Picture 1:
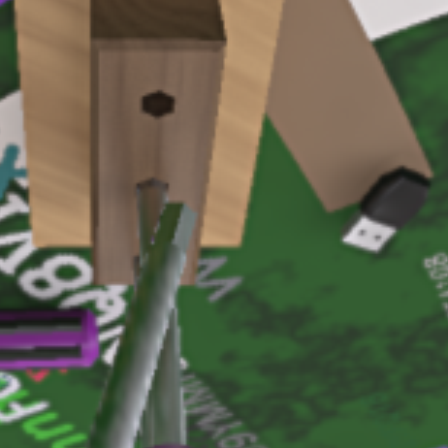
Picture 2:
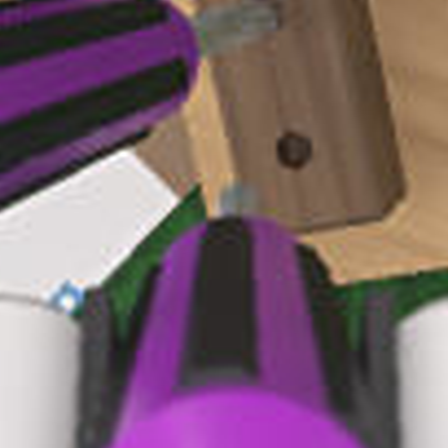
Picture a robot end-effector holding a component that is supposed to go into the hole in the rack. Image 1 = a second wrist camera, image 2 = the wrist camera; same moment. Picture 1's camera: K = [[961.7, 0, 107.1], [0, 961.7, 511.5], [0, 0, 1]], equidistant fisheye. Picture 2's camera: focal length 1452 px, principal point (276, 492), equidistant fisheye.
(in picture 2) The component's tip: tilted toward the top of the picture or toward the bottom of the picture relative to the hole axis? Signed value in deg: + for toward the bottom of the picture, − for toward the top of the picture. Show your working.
Tip at (239, 200)
50 mm back along its center line: (238, 258)
If it were straight, that would be at (131, 282)
The difference has a component of 26.6 px toward the top of the picture
At about 8.07 px/mm, that's 26.6 / 8.07 = 3.3 mm
Its rear end leans asin(3.3 / 50) = 4° that way, so its tip points toward the bottom of the picture
Final answer: 4

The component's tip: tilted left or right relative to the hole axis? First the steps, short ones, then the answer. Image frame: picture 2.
Tip at (239, 200)
50 mm back along its center line: (238, 258)
If it were straight, that would be at (131, 282)
The difference has a component of 103.6 px right
At about 7.91 px/mm, that's 103.6 / 7.91 = 13.1 mm
Its rear end leans asin(13.1 / 50) = 15° that way, so its tip points left
Final answer: Left

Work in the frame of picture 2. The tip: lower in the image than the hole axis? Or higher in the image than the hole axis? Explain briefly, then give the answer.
Tip at (239, 200), hole at (294, 151)
Gap along the axis ≈ 31.1 mm
Pushed straight in, it lands at (286, 165)
Its miss has a component of 14.3 px toward the bottom of the picture
Scale that way ≈ 5.7 px/mm
Offset = 14.3 / 5.7 = 2.5 mm
Final answer: Lower

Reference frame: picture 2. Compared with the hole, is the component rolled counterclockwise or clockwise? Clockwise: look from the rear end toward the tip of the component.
Clockwise
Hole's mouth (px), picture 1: (157, 105)
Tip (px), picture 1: (179, 212)
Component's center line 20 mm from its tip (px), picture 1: (152, 301)
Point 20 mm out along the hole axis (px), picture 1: (163, 176)
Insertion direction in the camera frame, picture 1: [-0.02, -0.90, 0.43]
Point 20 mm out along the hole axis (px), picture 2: (265, 171)
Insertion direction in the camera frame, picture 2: [0.24, -0.38, 0.89]
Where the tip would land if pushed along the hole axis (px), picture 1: (168, 96)
